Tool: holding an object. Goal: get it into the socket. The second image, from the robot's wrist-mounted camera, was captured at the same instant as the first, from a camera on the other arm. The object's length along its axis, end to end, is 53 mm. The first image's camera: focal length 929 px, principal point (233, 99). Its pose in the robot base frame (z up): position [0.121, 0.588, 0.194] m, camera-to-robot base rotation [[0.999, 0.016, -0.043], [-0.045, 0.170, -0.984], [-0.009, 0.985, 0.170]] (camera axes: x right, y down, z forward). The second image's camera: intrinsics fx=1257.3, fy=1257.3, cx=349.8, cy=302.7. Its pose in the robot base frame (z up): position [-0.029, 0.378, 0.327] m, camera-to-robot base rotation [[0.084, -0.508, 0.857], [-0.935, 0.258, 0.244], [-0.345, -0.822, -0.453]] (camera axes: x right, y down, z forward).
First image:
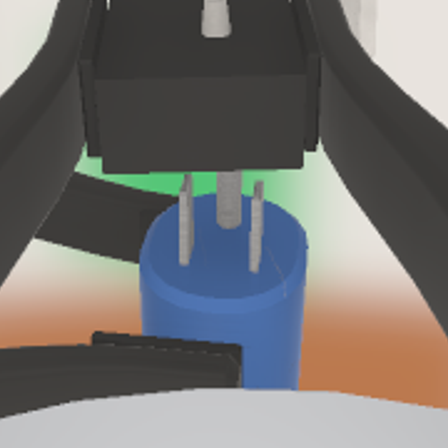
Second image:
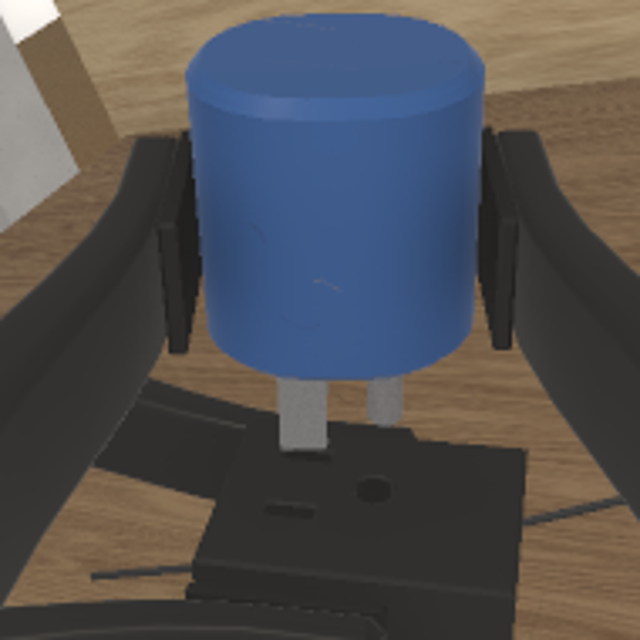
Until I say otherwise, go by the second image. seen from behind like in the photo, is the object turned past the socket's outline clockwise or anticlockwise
anticlockwise

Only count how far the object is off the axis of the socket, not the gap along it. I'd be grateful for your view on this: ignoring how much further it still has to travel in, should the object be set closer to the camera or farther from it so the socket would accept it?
closer

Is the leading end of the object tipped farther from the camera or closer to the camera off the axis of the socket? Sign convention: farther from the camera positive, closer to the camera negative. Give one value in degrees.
1.2

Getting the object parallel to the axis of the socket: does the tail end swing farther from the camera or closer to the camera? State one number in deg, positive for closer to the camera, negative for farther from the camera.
-1.2
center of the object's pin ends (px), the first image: (225, 169)
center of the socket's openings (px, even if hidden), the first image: (217, 122)
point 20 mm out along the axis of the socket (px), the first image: (219, 216)
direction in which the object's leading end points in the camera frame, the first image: [0.01, -0.87, -0.49]
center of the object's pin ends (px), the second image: (342, 418)
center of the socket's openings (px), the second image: (333, 484)
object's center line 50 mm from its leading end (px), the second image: (335, 80)
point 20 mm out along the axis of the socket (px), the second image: (330, 367)
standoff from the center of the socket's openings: 10.7 mm
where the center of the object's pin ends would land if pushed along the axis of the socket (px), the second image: (343, 479)
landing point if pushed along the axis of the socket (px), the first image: (225, 118)
